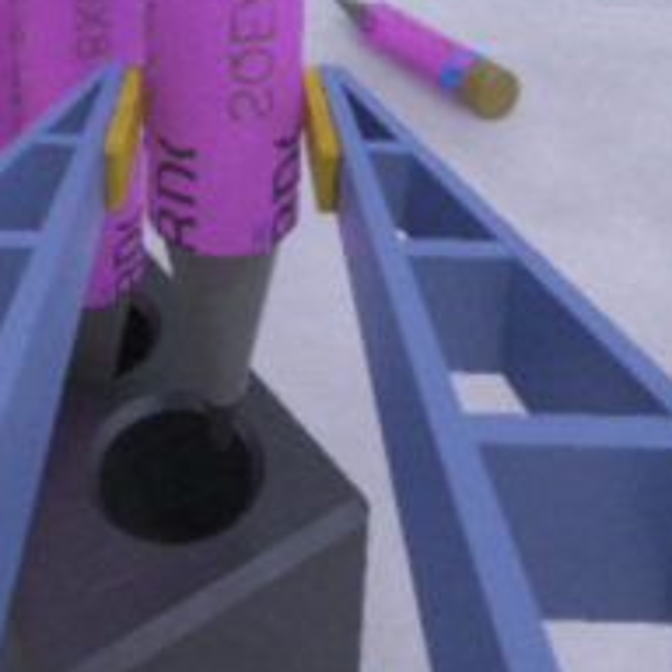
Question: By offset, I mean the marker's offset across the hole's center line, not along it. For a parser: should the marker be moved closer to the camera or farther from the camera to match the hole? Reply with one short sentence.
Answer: It should be moved farther from the camera.
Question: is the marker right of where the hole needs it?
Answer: yes
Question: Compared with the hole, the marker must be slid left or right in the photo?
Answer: Left
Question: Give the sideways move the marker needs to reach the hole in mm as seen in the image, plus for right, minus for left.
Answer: -6 mm
